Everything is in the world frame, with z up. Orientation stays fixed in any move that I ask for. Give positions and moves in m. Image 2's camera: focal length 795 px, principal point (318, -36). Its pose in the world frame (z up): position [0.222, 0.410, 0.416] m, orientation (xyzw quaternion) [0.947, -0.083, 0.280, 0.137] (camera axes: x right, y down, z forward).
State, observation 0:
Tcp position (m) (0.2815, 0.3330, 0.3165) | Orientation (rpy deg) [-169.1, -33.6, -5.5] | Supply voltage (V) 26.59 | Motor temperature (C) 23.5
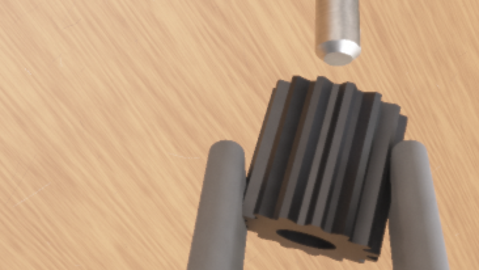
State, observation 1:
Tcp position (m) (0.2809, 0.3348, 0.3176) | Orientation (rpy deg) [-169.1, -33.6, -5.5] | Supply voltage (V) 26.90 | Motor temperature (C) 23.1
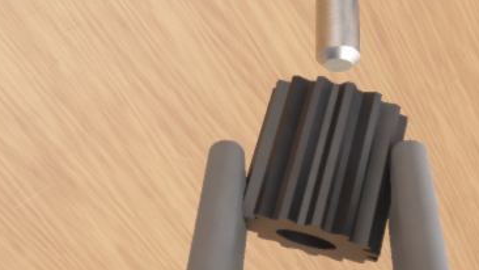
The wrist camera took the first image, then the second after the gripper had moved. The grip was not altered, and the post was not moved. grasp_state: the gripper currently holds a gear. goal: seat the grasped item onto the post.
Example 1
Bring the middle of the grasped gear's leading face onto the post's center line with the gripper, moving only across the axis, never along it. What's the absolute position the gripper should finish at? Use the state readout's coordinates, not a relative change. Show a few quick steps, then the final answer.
Now at (0.2809, 0.3348, 0.3176)
Move by (0.0012, -0.0036, -0.0023)
x: 0.2809 + 0.0012 = 0.2821
y: 0.3348 - 0.0036 = 0.3312
z: 0.3176 - 0.0023 = 0.3153
Final answer: (0.2821, 0.3312, 0.3153)

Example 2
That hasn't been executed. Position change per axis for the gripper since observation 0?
(-0.0006, 0.0018, 0.0011)
